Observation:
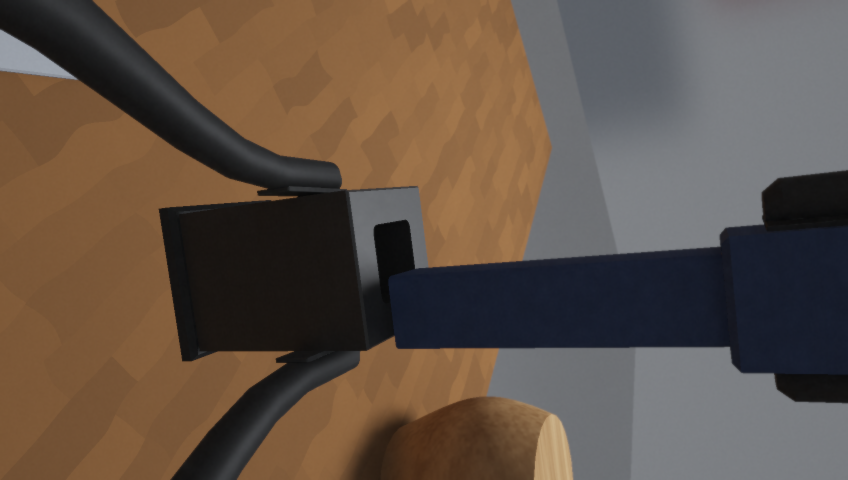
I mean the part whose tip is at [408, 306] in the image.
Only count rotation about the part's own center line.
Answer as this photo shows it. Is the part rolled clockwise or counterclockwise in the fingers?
Clockwise

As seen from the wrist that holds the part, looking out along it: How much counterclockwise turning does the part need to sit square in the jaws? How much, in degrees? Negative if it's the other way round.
12
